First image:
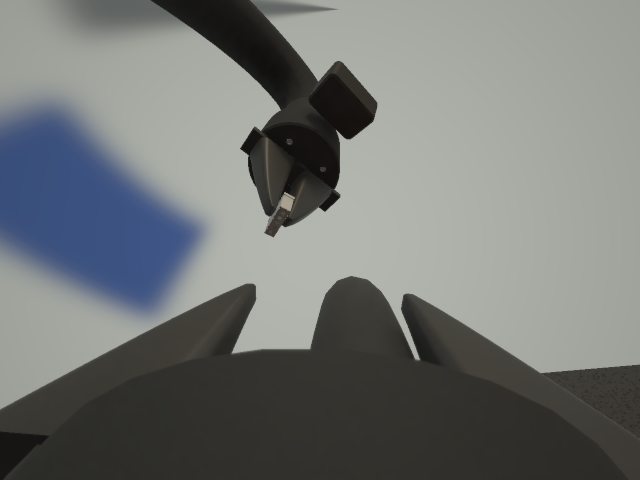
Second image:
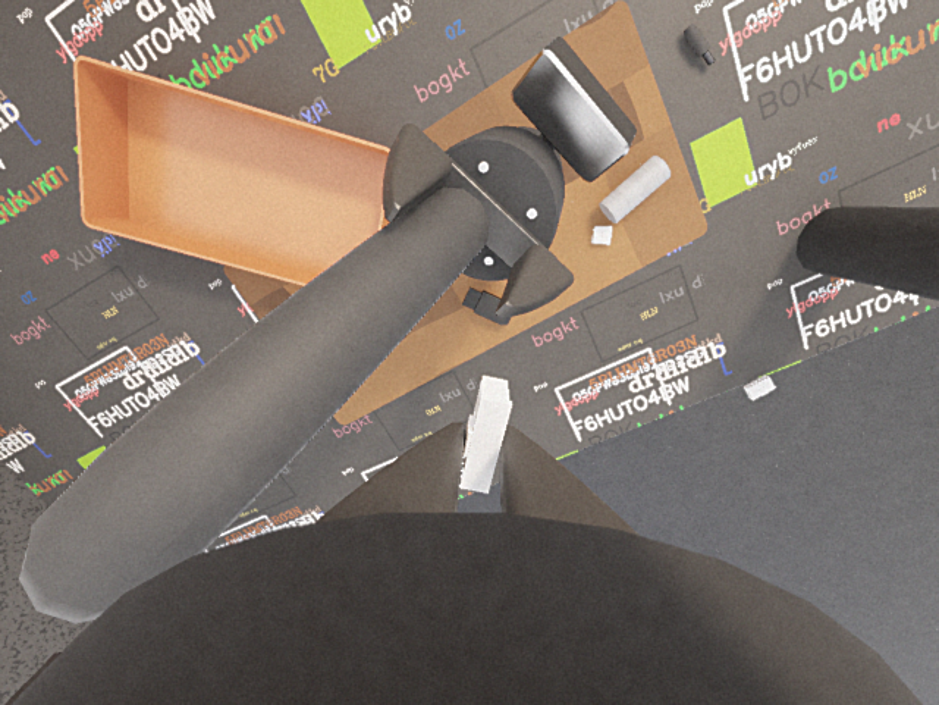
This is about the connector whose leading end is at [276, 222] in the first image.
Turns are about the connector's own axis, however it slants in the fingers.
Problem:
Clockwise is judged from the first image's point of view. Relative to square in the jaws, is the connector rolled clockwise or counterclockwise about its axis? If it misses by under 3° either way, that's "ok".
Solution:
counterclockwise
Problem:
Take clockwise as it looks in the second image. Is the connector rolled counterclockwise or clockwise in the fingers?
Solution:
clockwise
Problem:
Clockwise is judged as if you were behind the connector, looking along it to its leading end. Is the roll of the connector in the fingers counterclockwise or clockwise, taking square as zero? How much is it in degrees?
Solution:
9° clockwise
